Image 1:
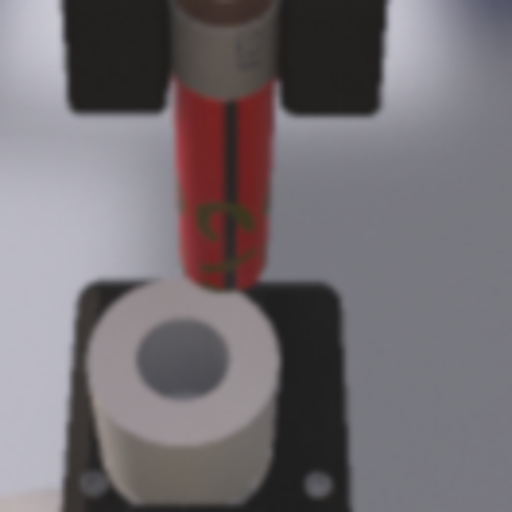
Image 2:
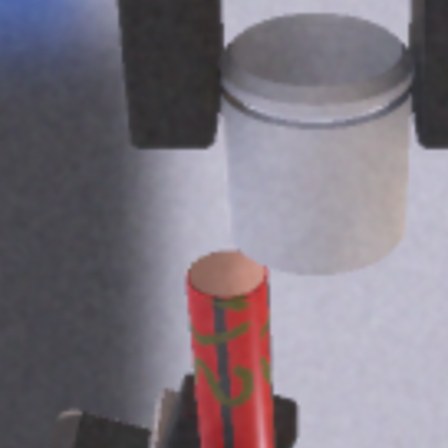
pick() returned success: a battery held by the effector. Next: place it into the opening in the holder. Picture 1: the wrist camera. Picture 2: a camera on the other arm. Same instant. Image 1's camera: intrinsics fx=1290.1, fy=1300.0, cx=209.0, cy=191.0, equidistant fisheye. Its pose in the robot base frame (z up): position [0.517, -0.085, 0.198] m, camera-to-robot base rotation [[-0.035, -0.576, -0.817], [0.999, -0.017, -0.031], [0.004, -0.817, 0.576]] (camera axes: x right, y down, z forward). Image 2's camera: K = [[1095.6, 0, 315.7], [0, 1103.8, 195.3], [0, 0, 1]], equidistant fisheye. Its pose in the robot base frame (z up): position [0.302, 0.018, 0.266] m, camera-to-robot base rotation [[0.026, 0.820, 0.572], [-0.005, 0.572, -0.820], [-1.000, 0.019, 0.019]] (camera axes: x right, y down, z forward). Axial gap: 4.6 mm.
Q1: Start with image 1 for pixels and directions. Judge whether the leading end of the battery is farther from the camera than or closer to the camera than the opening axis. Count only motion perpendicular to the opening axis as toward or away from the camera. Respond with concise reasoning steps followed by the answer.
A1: Image 1: tip at (223, 257), opening at (183, 358)
Image 2: tip at (227, 273), opening at (316, 221)
Let g be the gap along the axis, d the offset away from image 1's camera, and s the offset to the right in image 1
s ≈ 5.0 mm
In image 1 it looks 11.7 mm out along the axis: 0.49 g + 0.87 d - 0.03 s = 11.7
In image 2 it looks 6.4 mm out along the axis: 0.82 g - 0.02 d + 0.57 s = 6.4
Solving: g = 4.6 mm, d = 11.0 mm
Answer: Farther
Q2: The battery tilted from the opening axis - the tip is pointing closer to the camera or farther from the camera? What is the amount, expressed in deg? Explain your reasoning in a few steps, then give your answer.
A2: Tip at (223, 257)
30 mm back along its center line: (224, 89)
If it were straight, that would be at (224, 89)
The difference has a component of 0.0 px closer to the camera
At about 7.57 px/mm, that's 0.0 / 7.57 = 0.0 mm
Its tail end leans asin(0.0 / 30) = 0° that way
Answer: 0°
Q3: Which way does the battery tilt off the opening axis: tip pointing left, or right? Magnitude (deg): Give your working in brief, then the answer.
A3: Tip at (223, 257)
30 mm back along its center line: (224, 89)
If it were straight, that would be at (224, 89)
The difference has a component of 0.0 px left
At about 9.98 px/mm, that's 0.0 / 9.98 = 0.0 mm
Its tail end leans asin(0.0 / 30) = 0° that way
Answer: 0°
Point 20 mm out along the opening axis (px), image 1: (178, 263)
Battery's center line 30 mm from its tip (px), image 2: (237, 441)
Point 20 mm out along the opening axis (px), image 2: (316, 342)
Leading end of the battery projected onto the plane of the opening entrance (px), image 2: (225, 243)
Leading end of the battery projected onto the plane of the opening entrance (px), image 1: (223, 278)
